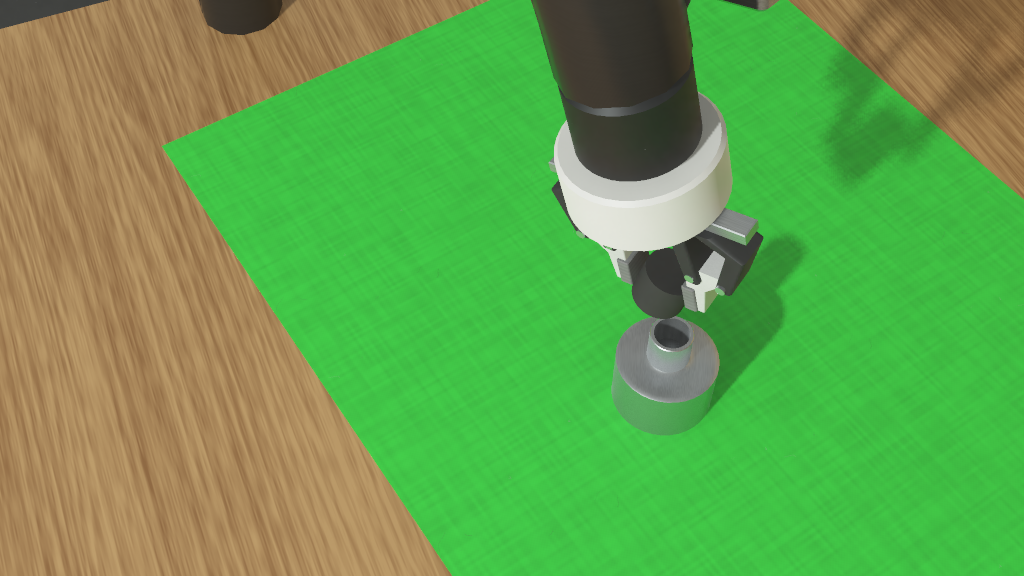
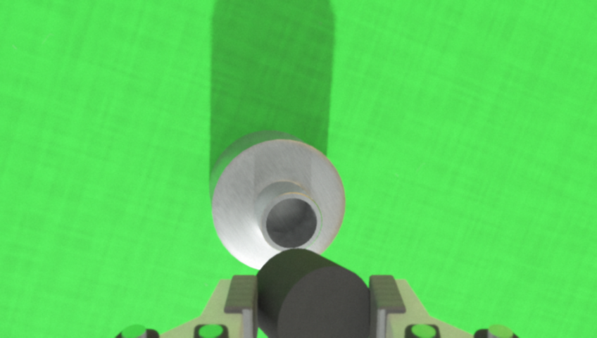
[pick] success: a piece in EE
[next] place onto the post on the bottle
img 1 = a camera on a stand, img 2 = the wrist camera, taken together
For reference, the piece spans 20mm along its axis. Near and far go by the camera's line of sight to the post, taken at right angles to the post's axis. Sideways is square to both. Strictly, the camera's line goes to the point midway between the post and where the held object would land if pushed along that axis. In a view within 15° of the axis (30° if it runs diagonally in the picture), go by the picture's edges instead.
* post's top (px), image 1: (672, 333)
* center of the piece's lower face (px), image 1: (657, 295)
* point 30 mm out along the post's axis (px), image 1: (678, 296)
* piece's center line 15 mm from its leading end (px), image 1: (668, 278)
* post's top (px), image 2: (291, 223)
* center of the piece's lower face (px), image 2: (293, 294)
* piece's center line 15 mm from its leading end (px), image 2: (317, 312)
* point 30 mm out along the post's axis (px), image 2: (312, 253)
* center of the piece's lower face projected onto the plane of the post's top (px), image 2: (273, 250)
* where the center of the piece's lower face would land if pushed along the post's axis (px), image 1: (650, 338)
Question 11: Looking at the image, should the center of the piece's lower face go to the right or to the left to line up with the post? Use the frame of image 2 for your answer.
right
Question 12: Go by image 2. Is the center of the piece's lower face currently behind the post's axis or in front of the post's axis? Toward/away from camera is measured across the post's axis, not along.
behind
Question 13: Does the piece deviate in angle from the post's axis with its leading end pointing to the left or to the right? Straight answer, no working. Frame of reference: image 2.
left
